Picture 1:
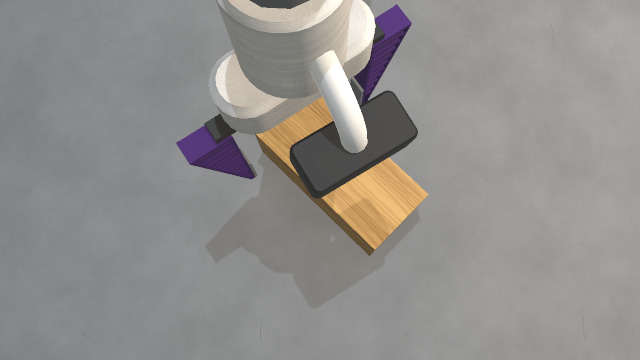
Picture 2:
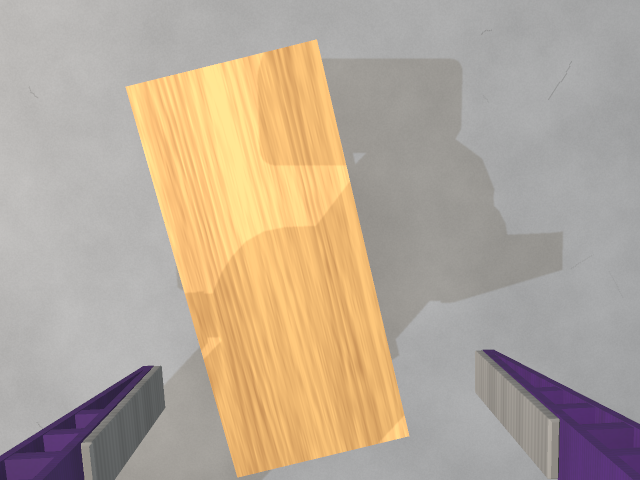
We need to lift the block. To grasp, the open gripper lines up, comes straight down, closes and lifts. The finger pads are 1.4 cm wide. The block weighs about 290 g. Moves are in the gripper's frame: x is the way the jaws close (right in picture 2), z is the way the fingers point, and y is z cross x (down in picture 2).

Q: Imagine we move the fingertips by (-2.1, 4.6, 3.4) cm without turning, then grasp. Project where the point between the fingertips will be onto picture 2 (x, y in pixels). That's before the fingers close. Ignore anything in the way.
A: (272, 452)

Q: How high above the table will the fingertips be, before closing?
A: 3.7 cm

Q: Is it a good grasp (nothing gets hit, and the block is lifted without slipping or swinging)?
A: No
